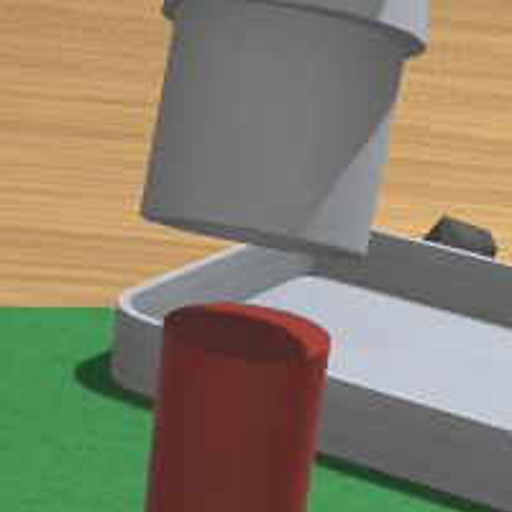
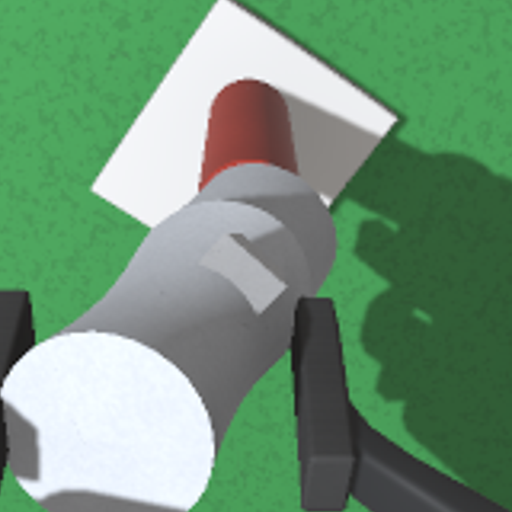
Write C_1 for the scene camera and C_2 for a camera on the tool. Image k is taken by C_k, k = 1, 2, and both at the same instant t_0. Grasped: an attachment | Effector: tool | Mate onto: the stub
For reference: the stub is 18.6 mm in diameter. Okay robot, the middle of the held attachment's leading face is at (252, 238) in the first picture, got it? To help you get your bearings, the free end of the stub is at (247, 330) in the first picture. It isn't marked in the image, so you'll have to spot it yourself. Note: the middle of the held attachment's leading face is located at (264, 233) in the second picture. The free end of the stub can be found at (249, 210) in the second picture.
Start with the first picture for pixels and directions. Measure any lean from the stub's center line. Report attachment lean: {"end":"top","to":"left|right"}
{"end":"top","to":"right"}
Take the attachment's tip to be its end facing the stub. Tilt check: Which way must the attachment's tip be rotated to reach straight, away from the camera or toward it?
The tip must be rotated 20° away from the camera.
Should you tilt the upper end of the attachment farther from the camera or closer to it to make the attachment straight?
closer
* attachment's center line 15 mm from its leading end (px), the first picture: (279, 95)
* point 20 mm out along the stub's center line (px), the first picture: (269, 149)
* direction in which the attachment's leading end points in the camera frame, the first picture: [-0.18, 0.97, 0.13]
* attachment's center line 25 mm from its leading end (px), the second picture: (205, 307)
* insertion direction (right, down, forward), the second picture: [0.12, -0.50, 0.86]
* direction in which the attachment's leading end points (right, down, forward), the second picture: [0.44, -0.52, 0.73]
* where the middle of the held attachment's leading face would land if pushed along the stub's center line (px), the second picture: (263, 209)
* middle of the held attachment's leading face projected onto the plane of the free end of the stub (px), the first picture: (240, 337)
